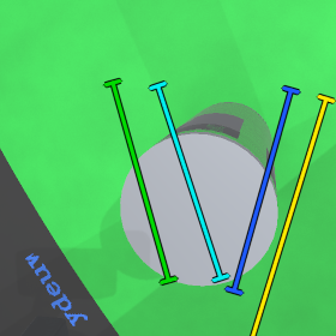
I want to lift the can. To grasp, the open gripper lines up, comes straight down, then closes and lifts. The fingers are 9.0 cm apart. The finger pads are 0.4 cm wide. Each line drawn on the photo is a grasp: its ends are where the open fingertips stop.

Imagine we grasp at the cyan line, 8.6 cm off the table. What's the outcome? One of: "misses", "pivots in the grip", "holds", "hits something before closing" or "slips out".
holds
